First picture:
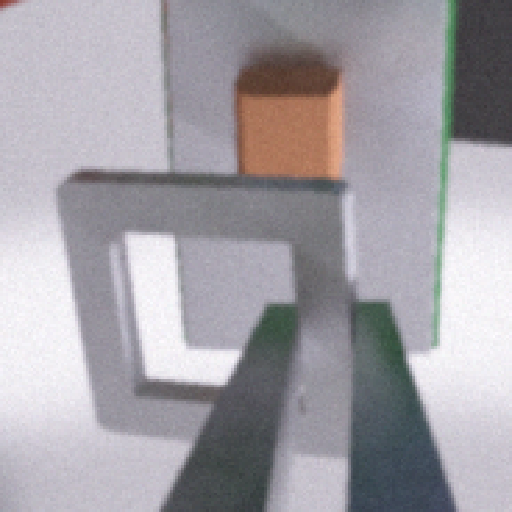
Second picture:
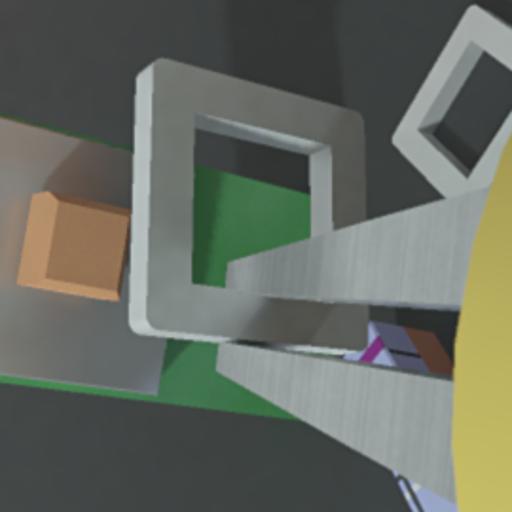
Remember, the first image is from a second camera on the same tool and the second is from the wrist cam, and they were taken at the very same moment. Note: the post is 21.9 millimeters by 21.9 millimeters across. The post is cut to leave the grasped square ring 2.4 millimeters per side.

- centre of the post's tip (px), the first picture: x=286, y=137
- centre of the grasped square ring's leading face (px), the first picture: x=219, y=307
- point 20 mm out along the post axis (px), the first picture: x=276, y=174
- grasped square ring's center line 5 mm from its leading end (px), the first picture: x=207, y=323
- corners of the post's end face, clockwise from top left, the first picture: x=242, y=96, x=329, y=97, x=329, y=178, x=244, y=176
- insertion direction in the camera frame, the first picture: [-0.01, -0.38, 0.93]
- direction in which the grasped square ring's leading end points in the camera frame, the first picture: [0.18, -0.34, 0.92]
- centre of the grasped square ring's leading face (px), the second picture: x=245, y=218
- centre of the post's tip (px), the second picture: x=88, y=247
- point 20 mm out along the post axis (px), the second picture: x=122, y=245
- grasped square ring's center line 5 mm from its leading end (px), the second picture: x=263, y=211
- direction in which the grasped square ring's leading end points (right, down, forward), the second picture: [-0.50, 0.16, 0.85]
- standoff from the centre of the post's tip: 69.5 mm
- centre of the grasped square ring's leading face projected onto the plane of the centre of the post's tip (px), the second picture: x=89, y=230
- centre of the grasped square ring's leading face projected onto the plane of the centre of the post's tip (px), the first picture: x=268, y=139
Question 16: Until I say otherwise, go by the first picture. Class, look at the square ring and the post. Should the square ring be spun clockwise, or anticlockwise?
clockwise
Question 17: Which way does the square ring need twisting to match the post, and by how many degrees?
Clockwise, 3°
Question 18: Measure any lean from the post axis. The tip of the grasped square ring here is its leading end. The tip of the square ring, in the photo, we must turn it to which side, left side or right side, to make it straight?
left
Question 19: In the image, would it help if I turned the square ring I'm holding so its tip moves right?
No
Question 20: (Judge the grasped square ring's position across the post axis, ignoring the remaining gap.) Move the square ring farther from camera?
No
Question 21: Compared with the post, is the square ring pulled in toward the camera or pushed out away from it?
Pushed out
